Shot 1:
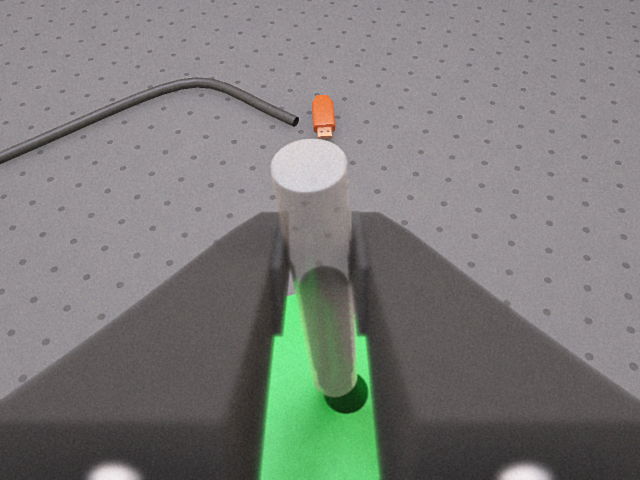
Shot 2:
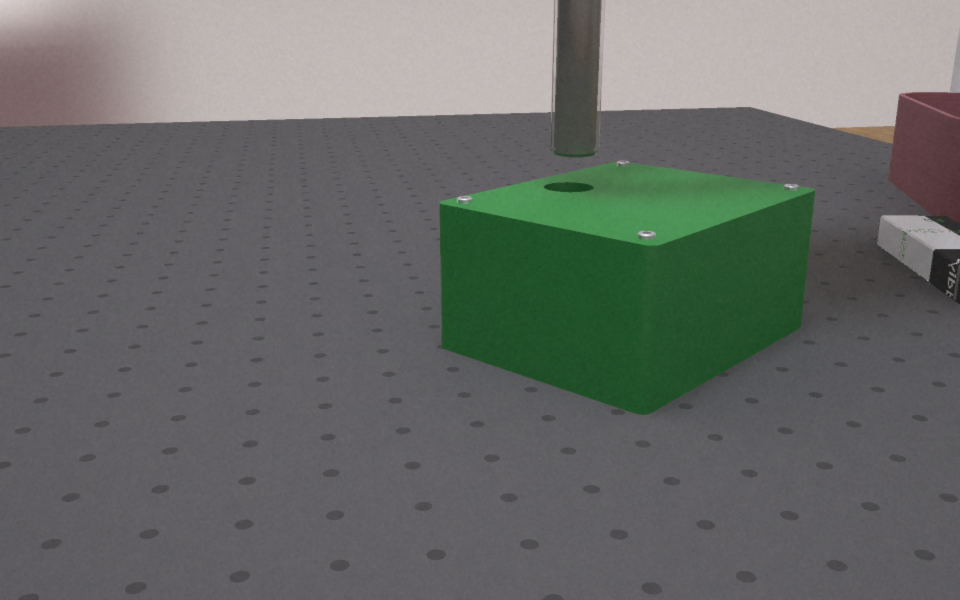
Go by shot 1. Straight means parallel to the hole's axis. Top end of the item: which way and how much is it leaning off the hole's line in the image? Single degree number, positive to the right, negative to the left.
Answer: -3°
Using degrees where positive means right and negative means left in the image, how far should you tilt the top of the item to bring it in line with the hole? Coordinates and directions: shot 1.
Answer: 3°
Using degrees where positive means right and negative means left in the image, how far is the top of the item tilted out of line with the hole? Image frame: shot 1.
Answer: -3°
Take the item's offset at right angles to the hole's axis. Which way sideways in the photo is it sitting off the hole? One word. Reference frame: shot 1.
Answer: left
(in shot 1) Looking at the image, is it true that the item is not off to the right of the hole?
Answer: Yes
